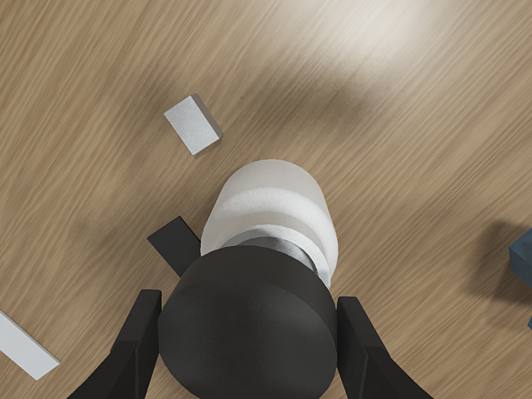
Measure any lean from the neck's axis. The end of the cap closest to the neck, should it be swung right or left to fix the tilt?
It should be swung left.
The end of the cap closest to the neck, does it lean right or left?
It leans right.
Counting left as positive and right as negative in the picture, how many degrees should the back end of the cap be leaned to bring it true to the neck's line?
-7.1°
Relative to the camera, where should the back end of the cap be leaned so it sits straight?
Toward the camera
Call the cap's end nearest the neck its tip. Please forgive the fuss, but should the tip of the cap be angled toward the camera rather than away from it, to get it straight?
No
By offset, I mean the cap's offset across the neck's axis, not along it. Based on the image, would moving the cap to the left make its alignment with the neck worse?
Yes
